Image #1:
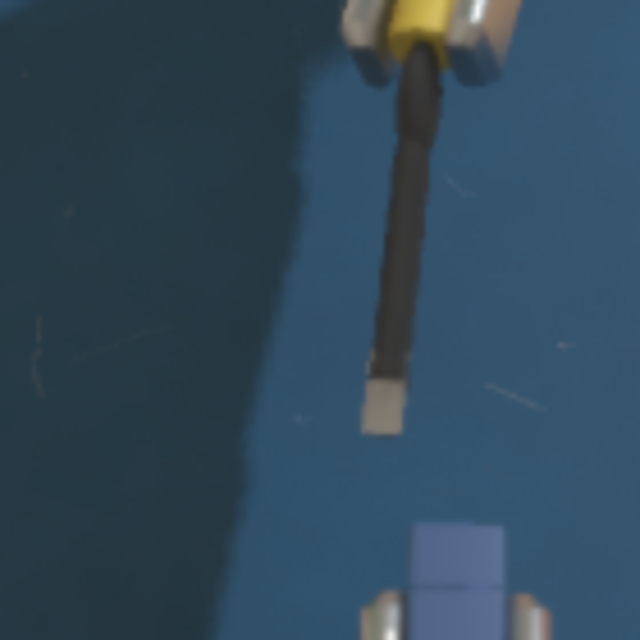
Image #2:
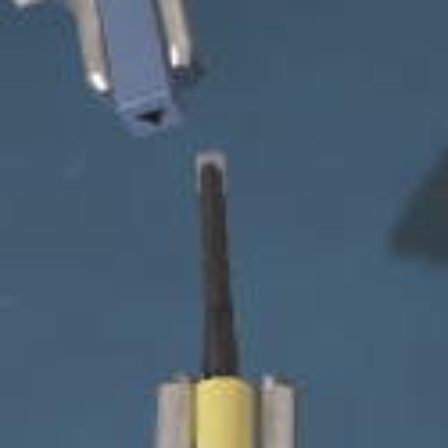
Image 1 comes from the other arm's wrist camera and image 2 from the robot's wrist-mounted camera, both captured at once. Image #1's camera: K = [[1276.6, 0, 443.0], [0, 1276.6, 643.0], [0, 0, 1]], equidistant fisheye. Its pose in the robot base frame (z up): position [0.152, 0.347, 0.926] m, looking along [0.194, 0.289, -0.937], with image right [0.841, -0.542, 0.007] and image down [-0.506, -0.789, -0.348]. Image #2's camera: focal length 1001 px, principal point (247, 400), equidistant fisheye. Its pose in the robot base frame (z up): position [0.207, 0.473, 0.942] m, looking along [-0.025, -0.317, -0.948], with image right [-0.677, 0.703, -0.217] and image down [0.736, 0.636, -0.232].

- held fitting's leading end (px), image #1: (383, 435)
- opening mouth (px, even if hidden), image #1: (456, 544)
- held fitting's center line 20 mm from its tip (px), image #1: (403, 243)
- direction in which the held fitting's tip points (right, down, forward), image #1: [-0.09, 1.00, -0.03]
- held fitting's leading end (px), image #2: (210, 158)
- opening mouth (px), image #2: (153, 116)
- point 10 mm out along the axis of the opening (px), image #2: (164, 171)
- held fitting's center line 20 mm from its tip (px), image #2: (215, 260)
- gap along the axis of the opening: 11 mm
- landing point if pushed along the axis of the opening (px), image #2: (196, 97)
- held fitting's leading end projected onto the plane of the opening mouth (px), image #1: (379, 536)
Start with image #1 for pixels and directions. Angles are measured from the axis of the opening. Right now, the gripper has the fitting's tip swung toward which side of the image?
Left
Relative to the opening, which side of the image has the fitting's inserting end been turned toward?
Left
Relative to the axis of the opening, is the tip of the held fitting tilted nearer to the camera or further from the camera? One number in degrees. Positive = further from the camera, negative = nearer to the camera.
19
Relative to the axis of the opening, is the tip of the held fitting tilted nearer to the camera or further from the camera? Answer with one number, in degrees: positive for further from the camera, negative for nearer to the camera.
19
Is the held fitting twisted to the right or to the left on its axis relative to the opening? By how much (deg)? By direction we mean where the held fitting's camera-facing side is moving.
Can't tell exactly from this view: somewhere between 55° left and 1° left. A closer look or another angle would help.
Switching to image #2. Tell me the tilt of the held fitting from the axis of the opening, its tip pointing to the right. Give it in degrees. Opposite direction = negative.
7
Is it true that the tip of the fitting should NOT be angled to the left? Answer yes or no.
no
